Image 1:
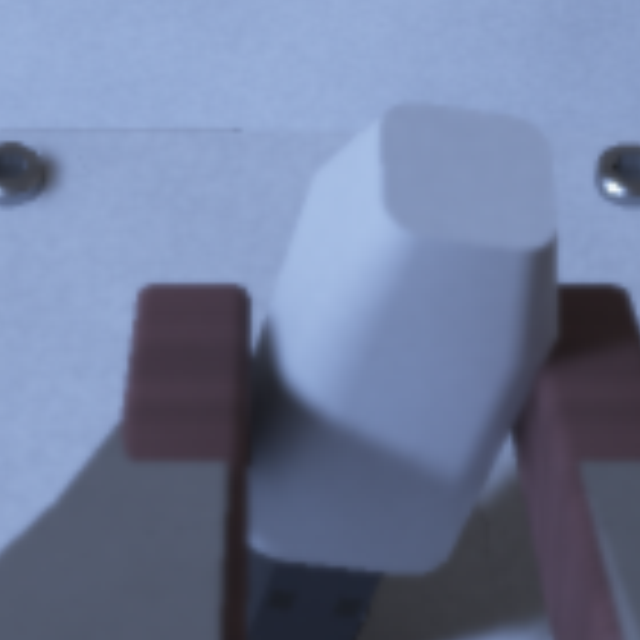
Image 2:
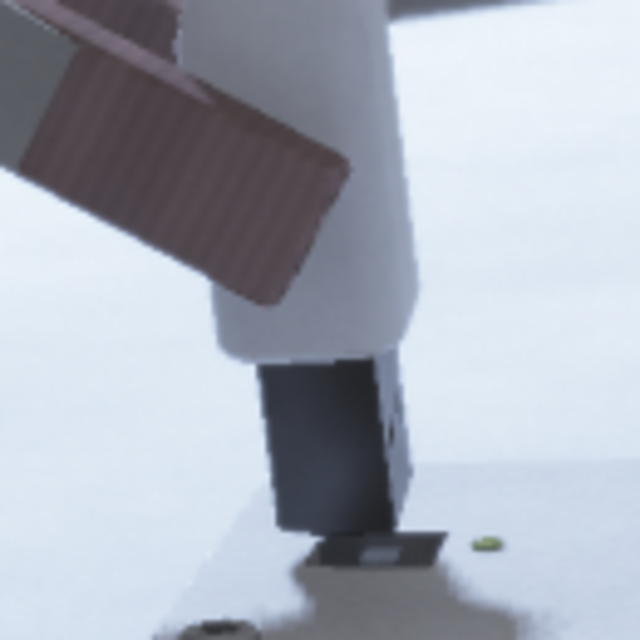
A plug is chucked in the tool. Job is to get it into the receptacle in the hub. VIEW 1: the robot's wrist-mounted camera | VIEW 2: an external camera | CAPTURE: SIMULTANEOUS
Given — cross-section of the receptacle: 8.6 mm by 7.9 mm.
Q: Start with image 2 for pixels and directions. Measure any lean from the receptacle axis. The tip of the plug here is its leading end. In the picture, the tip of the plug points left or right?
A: right

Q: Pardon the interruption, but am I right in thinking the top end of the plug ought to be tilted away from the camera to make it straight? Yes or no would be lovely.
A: Yes

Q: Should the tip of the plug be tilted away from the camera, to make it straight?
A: No

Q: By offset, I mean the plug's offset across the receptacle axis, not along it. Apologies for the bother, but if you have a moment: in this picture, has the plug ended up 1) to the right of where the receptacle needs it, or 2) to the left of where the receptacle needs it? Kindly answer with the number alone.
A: 2

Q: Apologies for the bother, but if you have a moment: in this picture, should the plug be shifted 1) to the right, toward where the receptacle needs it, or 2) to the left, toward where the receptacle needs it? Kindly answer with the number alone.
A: 1
